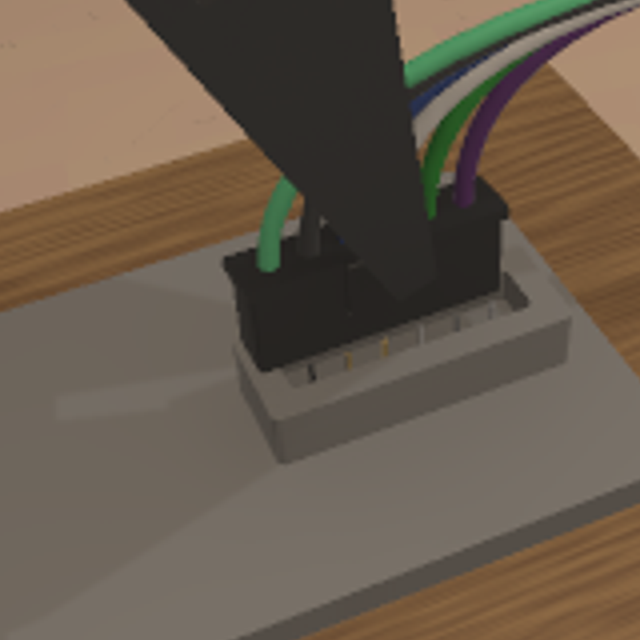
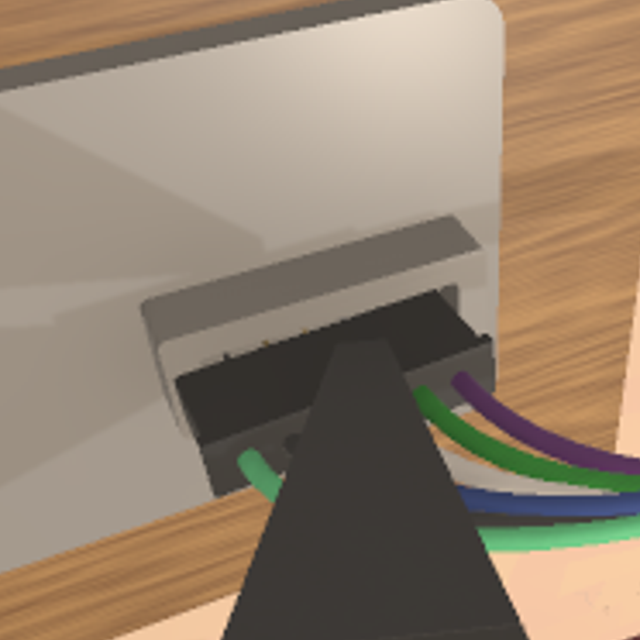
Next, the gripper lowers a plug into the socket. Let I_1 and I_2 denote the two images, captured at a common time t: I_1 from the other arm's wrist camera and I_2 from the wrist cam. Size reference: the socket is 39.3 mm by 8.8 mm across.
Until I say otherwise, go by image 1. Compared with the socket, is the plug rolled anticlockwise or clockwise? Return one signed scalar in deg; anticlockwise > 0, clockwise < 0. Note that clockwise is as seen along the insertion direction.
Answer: 2
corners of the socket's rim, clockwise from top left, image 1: (270, 349), (505, 269), (533, 305), (292, 389)
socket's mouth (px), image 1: (403, 327)
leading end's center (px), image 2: (314, 354)
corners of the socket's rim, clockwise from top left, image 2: (197, 360), (458, 282), (458, 329), (209, 408)
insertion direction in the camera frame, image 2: [-0.44, -0.63, 0.64]

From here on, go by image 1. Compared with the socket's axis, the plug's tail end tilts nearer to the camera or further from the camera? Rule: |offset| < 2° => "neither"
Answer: further

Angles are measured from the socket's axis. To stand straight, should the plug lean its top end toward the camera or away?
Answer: toward
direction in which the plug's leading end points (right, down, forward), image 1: [0.05, 0.71, 0.70]
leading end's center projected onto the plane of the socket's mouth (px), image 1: (372, 328)

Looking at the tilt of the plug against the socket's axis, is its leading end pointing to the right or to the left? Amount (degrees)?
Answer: 0°

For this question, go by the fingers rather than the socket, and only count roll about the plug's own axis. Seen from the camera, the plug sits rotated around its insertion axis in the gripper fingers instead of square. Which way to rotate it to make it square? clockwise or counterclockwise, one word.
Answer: clockwise

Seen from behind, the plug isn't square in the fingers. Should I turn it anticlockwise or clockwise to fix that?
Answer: clockwise

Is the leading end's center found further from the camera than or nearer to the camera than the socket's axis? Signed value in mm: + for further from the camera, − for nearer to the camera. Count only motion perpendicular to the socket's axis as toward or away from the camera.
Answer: 0.0
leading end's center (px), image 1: (372, 315)
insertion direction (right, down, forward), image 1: [0.05, 0.67, 0.74]
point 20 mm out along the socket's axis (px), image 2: (391, 430)
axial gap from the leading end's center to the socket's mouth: 2.7 mm
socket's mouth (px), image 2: (336, 343)
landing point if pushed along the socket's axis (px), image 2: (307, 342)
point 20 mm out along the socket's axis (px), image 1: (400, 226)

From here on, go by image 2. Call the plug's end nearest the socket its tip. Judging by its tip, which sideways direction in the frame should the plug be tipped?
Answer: Right

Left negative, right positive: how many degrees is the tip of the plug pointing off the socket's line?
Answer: -2°
